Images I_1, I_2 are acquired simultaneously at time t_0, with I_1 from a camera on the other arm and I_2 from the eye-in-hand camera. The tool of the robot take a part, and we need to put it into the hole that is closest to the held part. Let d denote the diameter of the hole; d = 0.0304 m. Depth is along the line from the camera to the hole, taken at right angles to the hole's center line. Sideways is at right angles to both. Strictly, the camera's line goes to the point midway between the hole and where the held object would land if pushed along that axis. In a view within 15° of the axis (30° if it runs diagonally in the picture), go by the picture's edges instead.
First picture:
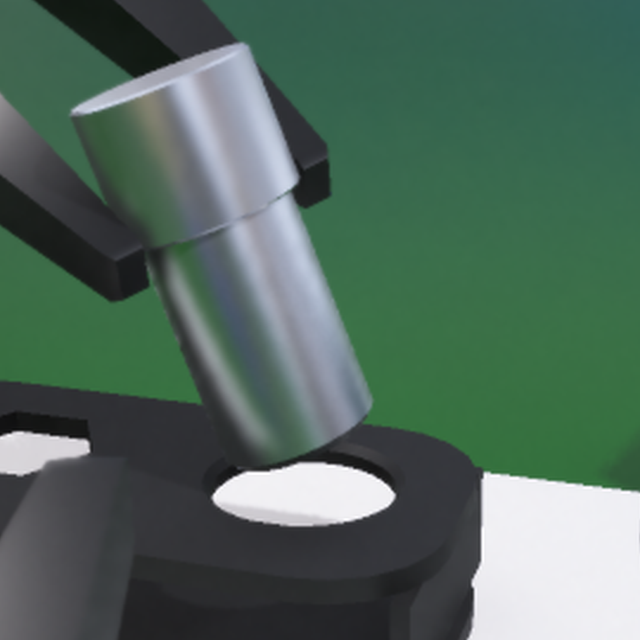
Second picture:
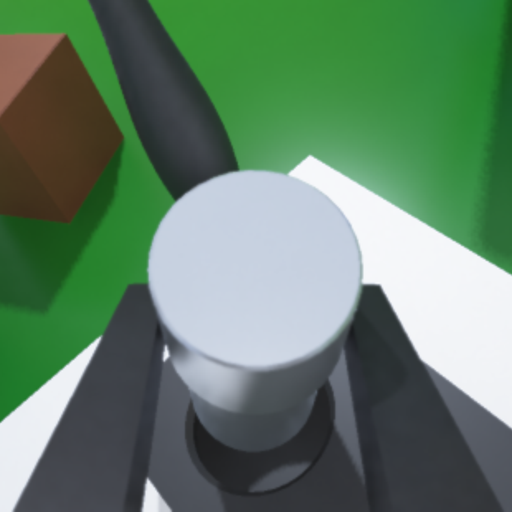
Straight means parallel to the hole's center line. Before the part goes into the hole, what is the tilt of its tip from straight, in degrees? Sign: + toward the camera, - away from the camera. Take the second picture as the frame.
-20°
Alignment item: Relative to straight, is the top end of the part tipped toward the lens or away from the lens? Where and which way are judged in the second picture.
The top end is tipped 20° toward the lens.
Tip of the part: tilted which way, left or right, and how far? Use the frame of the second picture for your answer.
8° to the left
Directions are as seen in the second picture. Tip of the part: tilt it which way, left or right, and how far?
8° to the right
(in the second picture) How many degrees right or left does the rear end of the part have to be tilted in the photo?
8° left.
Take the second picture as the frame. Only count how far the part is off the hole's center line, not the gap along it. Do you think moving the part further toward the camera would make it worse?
No
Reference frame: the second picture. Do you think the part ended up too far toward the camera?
No
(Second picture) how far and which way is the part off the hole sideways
1.9 mm right
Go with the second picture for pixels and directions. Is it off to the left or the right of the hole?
right
